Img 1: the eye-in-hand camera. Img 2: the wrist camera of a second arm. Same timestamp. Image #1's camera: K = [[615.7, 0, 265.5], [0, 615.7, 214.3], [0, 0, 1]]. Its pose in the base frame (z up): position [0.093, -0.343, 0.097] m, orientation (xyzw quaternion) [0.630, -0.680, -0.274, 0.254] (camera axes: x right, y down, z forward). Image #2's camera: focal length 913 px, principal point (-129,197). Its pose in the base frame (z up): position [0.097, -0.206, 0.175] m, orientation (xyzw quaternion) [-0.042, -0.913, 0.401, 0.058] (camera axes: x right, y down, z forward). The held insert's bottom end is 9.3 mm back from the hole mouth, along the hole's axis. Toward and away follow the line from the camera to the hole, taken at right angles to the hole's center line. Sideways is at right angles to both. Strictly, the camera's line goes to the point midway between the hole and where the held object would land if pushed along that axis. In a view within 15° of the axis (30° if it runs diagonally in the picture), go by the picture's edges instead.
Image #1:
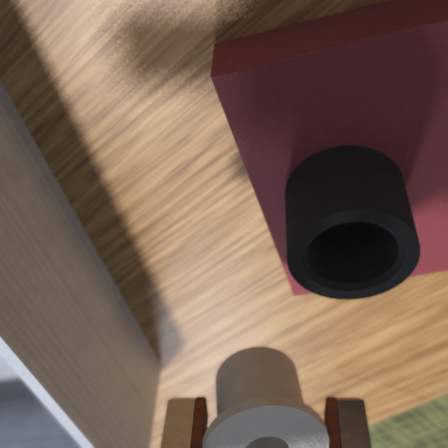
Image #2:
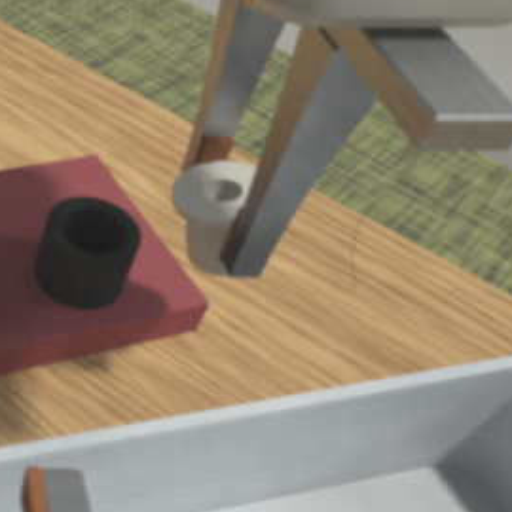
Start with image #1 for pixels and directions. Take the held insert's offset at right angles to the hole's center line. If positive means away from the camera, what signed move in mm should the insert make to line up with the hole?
-21.7 mm

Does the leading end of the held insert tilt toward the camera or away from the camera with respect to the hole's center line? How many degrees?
17° away

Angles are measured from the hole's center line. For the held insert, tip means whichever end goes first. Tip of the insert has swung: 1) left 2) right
1

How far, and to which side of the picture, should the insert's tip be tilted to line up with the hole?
7° to the right
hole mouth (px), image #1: (353,258)
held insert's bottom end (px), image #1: (256,379)
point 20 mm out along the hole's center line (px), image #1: (367,360)
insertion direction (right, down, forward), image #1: [0.00, -0.69, 0.72]
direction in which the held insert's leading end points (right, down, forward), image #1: [-0.11, -0.45, 0.89]
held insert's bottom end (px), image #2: (223,252)
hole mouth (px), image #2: (93,228)
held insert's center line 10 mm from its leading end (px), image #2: (223,217)
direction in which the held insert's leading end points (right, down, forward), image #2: [0.23, 0.78, 0.58]
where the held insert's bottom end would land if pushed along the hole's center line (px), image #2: (209,281)
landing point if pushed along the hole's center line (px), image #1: (257,337)

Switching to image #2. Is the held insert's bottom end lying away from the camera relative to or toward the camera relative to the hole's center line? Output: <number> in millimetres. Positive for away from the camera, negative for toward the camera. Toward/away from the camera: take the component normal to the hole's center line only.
-2.8
